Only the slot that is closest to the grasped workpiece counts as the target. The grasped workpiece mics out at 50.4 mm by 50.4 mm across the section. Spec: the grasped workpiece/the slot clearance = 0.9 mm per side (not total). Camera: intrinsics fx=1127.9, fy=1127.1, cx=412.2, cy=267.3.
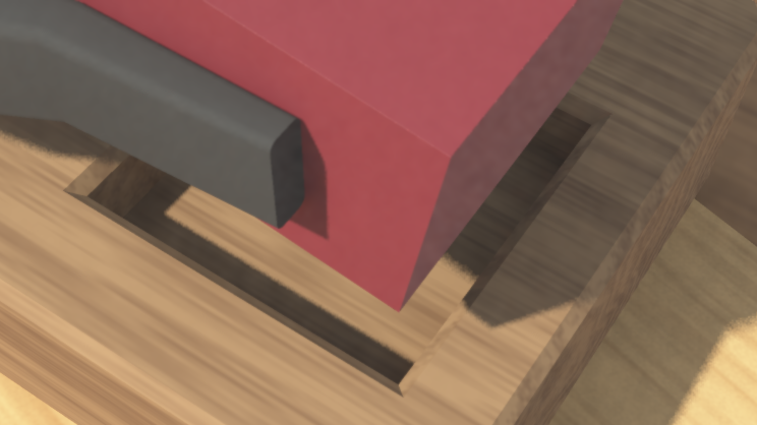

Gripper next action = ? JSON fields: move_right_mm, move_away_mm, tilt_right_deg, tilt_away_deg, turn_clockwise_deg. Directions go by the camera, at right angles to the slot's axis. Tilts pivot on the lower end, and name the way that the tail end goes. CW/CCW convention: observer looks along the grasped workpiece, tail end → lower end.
{"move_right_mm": 0.2, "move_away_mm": 0.3, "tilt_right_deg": -7, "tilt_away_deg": 4, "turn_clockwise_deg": 0}

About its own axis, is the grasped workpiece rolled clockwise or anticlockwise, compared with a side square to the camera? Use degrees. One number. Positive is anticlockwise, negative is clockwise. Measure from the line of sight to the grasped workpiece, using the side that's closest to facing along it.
-27
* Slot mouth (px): (347, 150)
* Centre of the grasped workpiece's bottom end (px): (344, 67)
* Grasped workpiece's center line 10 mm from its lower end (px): (352, 15)
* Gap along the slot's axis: 17.7 mm
